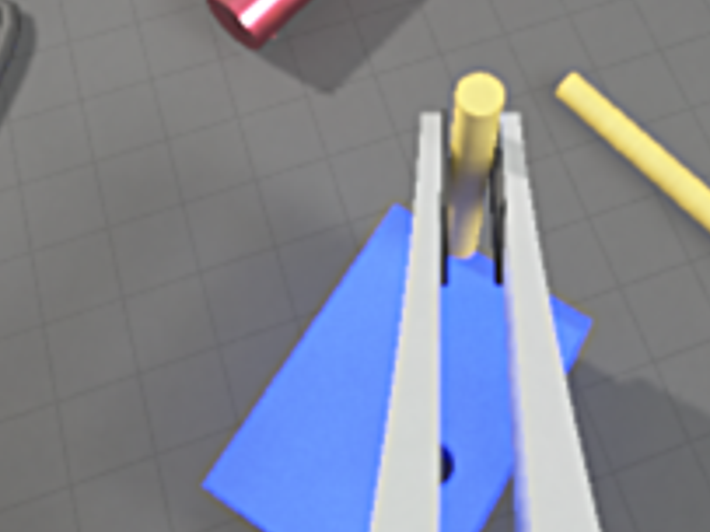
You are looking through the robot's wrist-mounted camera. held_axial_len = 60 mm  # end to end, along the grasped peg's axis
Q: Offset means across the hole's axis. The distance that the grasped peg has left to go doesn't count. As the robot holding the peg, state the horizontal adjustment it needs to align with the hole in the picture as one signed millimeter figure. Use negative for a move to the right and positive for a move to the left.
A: +4.5 mm
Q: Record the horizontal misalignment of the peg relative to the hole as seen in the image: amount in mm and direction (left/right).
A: 4.5 mm right
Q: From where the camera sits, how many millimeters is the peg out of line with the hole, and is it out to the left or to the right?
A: 4.5 mm, to the right
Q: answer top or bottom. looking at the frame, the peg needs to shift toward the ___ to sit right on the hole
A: bottom
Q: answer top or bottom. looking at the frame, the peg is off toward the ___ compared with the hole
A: top
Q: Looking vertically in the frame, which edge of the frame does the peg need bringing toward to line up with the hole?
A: The bottom edge
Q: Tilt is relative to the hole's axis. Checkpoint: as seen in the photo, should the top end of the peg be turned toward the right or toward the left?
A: left
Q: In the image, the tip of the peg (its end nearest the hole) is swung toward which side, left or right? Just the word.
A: left
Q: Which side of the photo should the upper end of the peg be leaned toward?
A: The left.
